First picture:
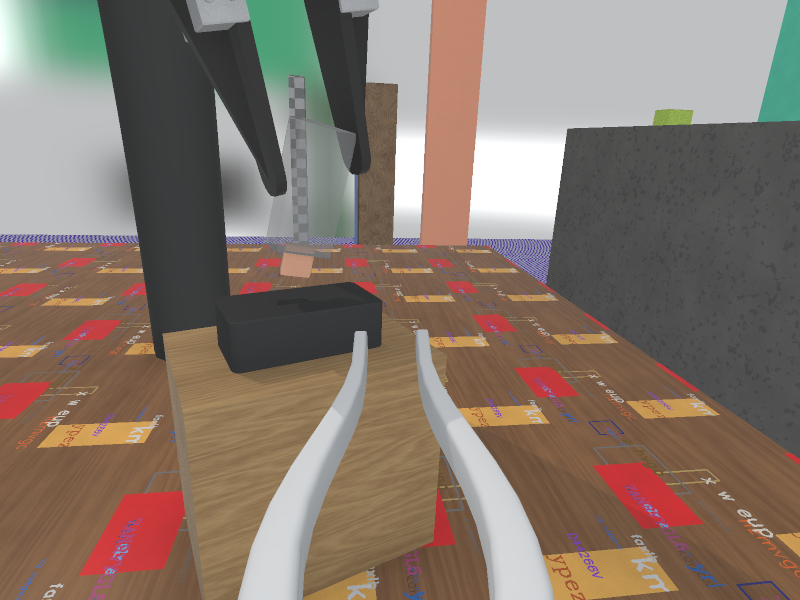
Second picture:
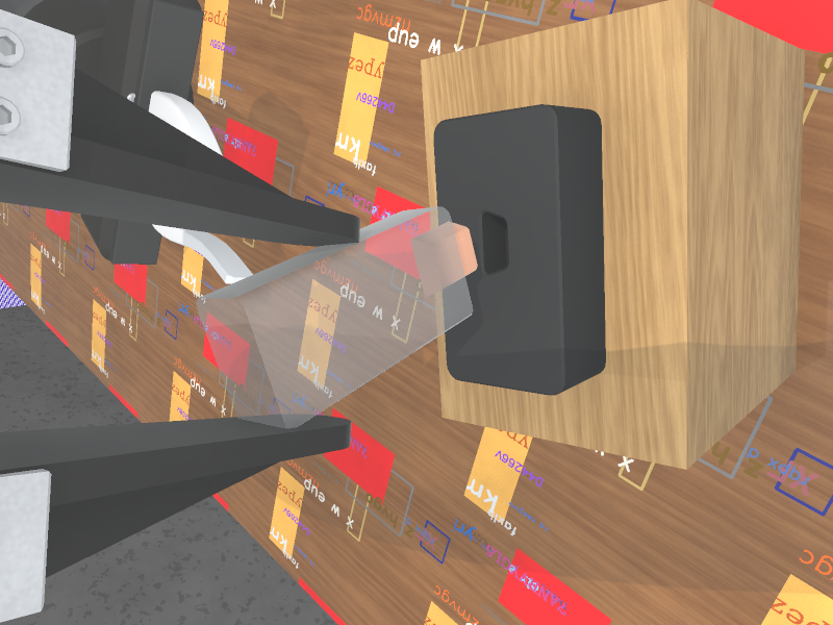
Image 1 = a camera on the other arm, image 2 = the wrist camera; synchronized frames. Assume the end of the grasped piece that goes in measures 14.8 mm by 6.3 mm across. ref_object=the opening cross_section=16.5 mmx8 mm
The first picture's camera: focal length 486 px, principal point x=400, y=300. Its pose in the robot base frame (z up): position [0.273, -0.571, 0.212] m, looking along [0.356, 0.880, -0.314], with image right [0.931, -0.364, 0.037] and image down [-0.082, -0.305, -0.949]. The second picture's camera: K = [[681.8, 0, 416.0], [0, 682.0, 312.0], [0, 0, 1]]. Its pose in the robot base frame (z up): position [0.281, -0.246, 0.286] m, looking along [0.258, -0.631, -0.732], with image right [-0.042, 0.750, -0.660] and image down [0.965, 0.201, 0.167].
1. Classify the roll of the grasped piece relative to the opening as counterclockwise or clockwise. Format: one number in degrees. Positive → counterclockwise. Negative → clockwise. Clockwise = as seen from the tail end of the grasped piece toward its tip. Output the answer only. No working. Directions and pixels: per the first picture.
+2.9
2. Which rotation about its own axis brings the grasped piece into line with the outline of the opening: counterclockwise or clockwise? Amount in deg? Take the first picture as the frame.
2.9° clockwise
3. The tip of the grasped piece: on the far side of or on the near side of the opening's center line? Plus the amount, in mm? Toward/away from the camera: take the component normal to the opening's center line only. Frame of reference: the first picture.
0.0 mm
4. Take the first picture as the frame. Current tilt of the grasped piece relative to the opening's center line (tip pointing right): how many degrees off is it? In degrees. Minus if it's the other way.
-12.9
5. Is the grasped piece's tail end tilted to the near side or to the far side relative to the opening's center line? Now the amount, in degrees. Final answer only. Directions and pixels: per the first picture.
2.3° to the far side
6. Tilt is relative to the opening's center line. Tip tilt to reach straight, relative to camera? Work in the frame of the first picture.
2.3° away from the camera.
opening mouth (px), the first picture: x=293, y=300
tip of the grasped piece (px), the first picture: x=293, y=274
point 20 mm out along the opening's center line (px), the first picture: x=292, y=259
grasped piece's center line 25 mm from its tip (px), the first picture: x=303, y=222
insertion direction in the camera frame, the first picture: [-0.04, 0.95, 0.31]
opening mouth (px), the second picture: x=493, y=243
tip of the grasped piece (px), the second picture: x=464, y=248
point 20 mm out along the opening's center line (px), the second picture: x=446, y=251
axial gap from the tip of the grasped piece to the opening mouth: 12.8 mm
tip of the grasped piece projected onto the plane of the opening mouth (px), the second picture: x=493, y=243
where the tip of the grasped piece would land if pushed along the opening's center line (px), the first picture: x=293, y=300
